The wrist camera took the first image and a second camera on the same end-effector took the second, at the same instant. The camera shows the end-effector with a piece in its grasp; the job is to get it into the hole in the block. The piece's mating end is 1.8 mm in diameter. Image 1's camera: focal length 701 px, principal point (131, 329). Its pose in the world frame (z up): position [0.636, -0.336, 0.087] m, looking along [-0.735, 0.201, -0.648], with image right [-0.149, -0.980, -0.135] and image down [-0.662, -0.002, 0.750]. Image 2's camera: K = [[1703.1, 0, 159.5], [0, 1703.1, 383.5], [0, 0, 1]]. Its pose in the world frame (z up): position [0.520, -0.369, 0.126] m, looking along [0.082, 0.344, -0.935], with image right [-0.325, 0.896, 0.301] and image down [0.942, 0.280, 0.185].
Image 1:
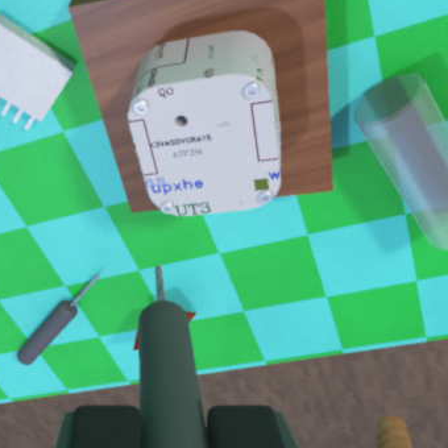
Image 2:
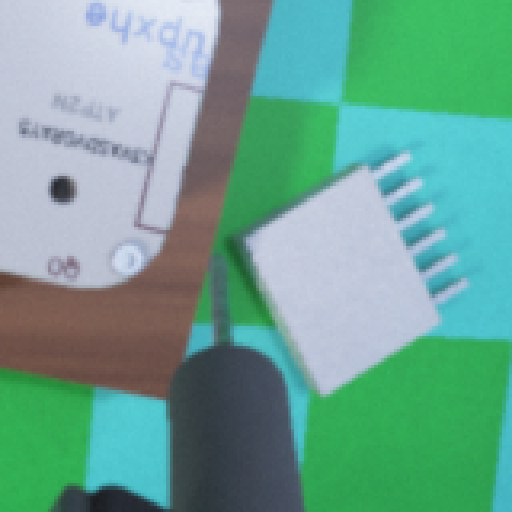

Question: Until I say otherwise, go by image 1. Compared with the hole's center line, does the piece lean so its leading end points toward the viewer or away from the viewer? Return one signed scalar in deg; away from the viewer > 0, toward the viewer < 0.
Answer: +23
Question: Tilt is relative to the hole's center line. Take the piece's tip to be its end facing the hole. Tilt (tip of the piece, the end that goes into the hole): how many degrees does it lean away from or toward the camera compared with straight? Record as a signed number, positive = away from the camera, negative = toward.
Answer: 23°
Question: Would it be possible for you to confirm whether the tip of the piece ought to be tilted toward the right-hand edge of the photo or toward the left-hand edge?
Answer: It ought to be tilted toward the right-hand edge.
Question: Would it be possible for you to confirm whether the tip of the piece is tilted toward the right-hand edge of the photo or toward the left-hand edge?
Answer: It is tilted toward the left-hand edge.
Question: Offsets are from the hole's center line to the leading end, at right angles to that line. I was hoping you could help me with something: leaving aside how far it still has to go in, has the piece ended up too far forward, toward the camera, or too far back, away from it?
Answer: forward
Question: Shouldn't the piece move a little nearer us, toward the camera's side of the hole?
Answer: No
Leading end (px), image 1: (158, 265)
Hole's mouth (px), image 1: (181, 121)
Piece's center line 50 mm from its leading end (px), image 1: (167, 367)
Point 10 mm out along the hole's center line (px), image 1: (178, 140)
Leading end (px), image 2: (216, 252)
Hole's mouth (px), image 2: (63, 189)
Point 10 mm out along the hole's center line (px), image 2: (82, 195)
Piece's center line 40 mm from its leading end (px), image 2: (231, 444)
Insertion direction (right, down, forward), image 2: [-0.30, -0.19, 0.94]
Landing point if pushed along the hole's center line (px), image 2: (58, 199)
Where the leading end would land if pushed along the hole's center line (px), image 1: (181, 117)
